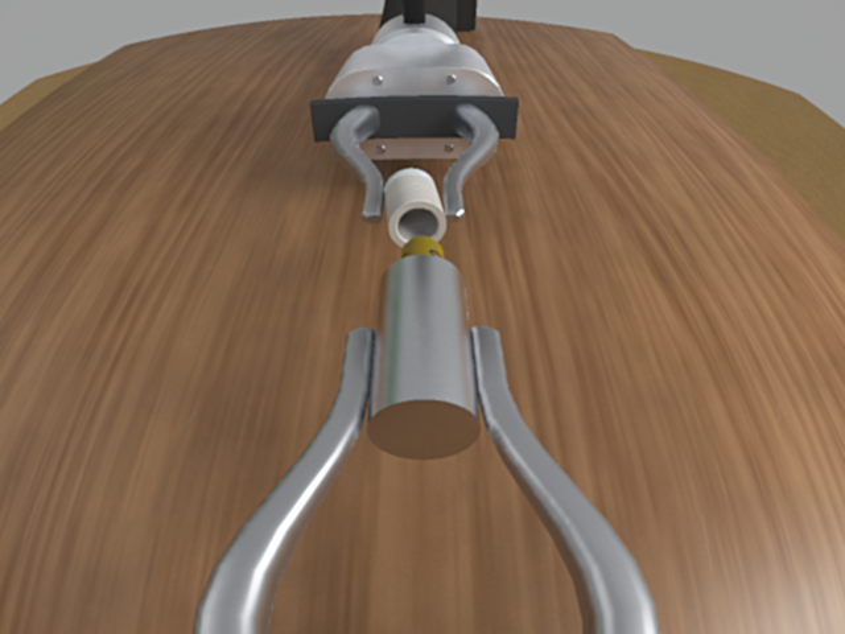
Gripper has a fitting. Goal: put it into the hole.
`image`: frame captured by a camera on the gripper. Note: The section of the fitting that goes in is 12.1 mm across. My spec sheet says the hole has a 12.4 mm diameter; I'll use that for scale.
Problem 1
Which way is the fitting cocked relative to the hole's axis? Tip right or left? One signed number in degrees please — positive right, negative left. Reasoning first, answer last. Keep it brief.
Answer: Tip at (421, 249)
50 mm back along its center line: (423, 387)
If it were straight, that would be at (452, 386)
The difference has a component of 28.3 px left
At about 4.68 px/mm, that's 28.3 / 4.68 = 6.0 mm
Its rear end leans asin(6.0 / 50) = 7° that way, so its tip points right
So: 7
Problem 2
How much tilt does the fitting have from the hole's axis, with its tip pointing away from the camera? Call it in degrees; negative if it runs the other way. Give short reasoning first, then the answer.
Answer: Tip at (421, 249)
50 mm back along its center line: (423, 387)
If it were straight, that would be at (452, 386)
The difference has a component of 3.4 px toward the camera
At about 2.81 px/mm, that's 3.4 / 2.81 = 1.2 mm
Its rear end leans asin(1.2 / 50) = 1° that way, so its tip points away from the camera
So: 1
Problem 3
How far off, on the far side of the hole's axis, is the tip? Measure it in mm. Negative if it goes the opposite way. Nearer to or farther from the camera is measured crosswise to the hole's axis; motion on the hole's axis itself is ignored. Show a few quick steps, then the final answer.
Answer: Tip at (421, 249), hole at (417, 226)
Gap along the axis ≈ 9.4 mm
Pushed straight in, it lands at (417, 232)
Its miss has a component of 5.3 px away from the camera
Scale that way ≈ 2.72 px/mm
Offset = 5.3 / 2.72 = 1.9 mm
So: 1.9
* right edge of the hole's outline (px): (437, 222)
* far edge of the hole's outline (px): (421, 242)
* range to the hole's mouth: 14.4 cm
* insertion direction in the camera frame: [-0.13, -0.69, 0.71]
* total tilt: 7°
